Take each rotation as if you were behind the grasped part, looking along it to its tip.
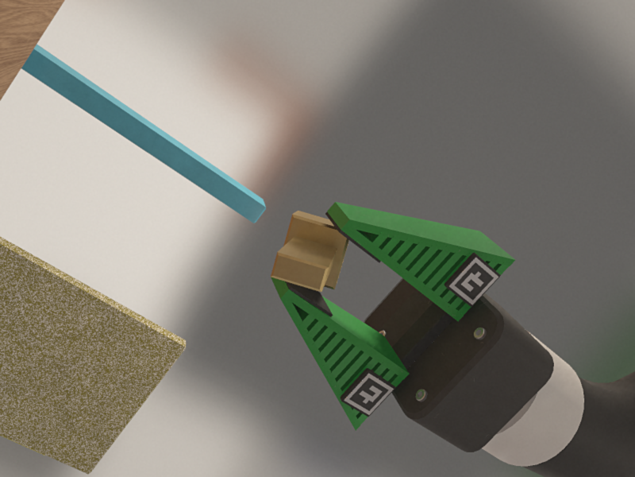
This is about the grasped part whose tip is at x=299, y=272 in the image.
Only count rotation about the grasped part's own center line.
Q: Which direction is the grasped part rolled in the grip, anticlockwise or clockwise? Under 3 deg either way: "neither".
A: clockwise
